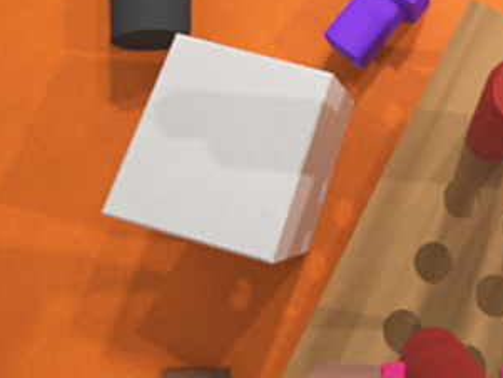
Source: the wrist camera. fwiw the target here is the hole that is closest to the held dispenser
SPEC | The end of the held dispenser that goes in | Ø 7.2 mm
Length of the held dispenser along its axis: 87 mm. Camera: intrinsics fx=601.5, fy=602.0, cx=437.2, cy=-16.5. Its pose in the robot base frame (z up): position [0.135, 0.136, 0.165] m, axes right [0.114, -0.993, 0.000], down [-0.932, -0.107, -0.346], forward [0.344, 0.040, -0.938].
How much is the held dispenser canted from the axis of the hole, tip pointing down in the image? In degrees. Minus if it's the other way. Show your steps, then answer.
Tip at (416, 328)
30 mm back along its center line: (431, 362)
If it were straight, that would be at (410, 368)
The difference has a component of 6.3 px up in the image
At about 8.17 px/mm, that's 6.3 / 8.17 = 0.8 mm
Its rear end leans asin(0.8 / 30) = 2° that way, so its tip points down in the image
Answer: 2
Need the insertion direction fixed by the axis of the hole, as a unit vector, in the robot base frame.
[0.00, 0.00, -1.00]
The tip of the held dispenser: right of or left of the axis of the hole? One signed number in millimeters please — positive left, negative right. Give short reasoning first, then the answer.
Tip at (416, 328), hole at (402, 331)
Gap along the axis ≈ 2.0 mm
Pushed straight in, it lands at (417, 326)
Its miss has a component of 14.9 px right
Scale that way ≈ 5.23 px/mm
Offset = 14.9 / 5.23 = 2.8 mm
Answer: -2.8
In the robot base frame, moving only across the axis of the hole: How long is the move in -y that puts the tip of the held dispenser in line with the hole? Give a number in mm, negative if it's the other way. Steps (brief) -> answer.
Move right ≈ -2.8 mm, along [0.11, -0.99, 0.00]
Move down in the image ≈ 0.9 mm, along [-0.99, -0.11, 0.00]
y: -2.8 × -0.99 + 0.9 × -0.11 = 2.7 mm
Answer: -2.7
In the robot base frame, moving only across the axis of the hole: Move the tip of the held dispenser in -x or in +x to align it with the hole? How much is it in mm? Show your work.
Move right ≈ -2.8 mm, along [0.11, -0.99, 0.00]
Move down in the image ≈ 0.9 mm, along [-0.99, -0.11, 0.00]
x: -2.8 × 0.11 + 0.9 × -0.99 = -1.2 mm
Answer: -x, 1.2 mm
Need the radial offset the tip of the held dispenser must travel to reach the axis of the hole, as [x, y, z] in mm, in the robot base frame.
[-1.2, 2.7, 0.0]
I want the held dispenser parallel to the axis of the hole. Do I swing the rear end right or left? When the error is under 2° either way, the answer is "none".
left
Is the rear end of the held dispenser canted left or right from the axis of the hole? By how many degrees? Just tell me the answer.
right, 6°
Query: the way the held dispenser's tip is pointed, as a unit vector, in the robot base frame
[-0.04, 0.10, -0.99]
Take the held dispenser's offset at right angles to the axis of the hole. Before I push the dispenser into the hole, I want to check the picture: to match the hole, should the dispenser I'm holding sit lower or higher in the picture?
lower
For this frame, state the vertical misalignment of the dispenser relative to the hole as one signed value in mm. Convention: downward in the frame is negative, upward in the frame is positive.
+0.9 mm
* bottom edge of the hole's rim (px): (401, 354)
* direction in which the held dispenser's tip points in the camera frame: [-0.10, 0.37, 0.92]
